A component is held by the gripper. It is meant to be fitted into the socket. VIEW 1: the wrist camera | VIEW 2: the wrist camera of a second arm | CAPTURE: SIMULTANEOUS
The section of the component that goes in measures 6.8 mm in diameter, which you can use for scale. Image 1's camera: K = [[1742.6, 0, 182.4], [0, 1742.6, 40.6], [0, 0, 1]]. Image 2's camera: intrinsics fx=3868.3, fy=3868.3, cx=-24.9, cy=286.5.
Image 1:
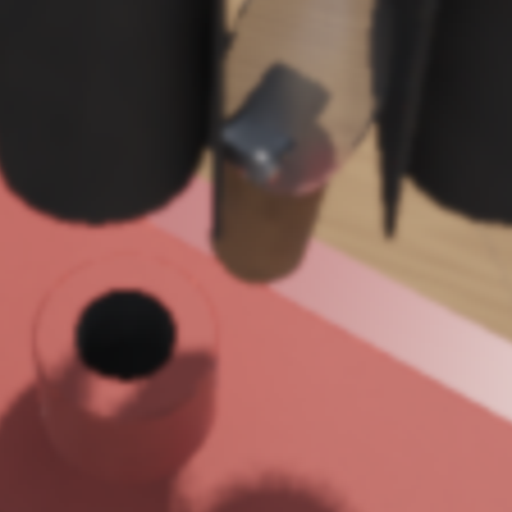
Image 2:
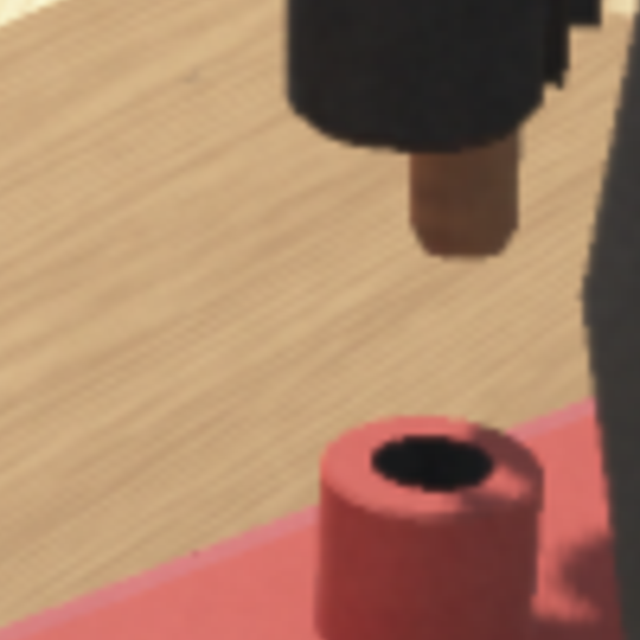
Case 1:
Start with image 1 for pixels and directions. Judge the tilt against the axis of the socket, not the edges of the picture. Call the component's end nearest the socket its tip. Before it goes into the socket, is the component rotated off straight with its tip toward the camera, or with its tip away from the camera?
It's rotated with its tip toward the camera.
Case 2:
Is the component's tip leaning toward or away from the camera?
It's leaning toward the camera.
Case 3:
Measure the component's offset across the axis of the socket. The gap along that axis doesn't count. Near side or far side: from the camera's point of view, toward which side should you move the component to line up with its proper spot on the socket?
Near side
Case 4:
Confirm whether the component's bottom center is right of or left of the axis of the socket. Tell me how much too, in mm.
9.0 mm right
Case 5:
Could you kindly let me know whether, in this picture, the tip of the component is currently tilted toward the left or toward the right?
The tip is tilted toward the left.
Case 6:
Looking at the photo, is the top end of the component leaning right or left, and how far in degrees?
Right, 6.8°
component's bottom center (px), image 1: (254, 252)
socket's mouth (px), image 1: (125, 334)
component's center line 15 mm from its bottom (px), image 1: (291, 119)
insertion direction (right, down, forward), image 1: [0.00, 0.59, 0.81]
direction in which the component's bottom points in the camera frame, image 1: [-0.12, 0.64, 0.76]
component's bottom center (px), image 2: (463, 247)
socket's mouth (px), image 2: (432, 463)
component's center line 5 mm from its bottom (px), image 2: (464, 170)
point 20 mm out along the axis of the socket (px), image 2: (450, 163)
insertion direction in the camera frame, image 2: [0.00, 0.91, 0.42]
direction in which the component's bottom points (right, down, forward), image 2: [0.02, 0.96, 0.29]
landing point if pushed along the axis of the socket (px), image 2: (453, 399)
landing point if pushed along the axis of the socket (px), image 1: (249, 324)
